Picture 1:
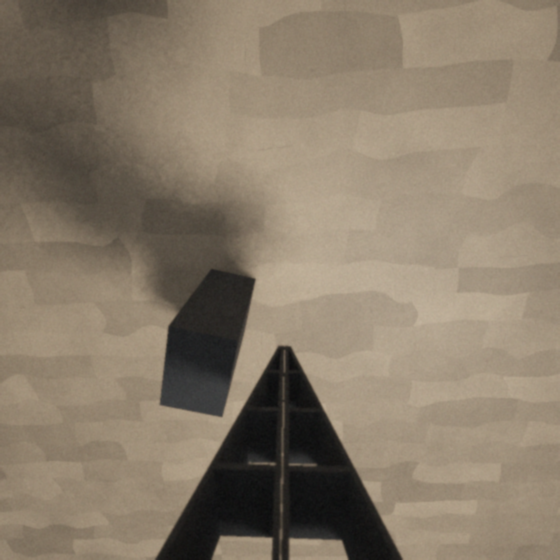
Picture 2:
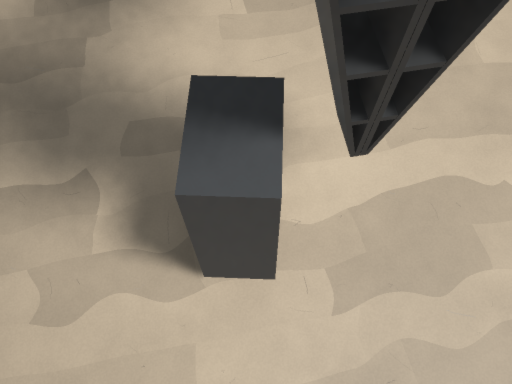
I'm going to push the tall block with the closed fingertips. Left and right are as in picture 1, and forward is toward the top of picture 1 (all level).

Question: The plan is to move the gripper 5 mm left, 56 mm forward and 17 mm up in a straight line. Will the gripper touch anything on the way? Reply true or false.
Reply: false
